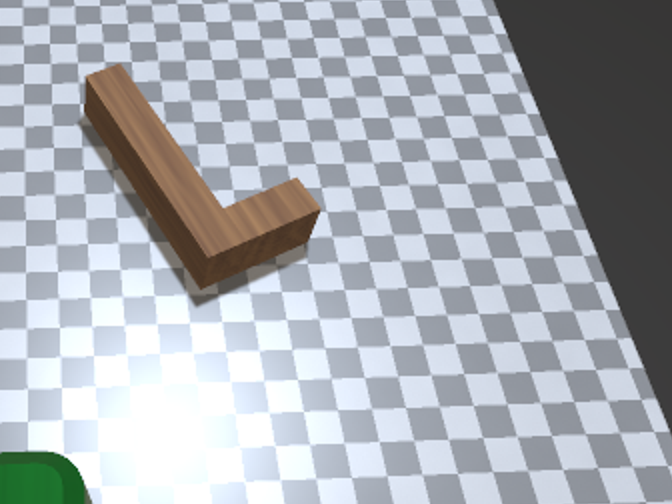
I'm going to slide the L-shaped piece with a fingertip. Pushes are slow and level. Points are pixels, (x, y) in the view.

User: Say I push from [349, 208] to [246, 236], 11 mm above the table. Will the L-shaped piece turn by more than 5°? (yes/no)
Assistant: yes

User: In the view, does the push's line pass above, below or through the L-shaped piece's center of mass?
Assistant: Below it

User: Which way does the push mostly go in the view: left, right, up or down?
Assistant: left
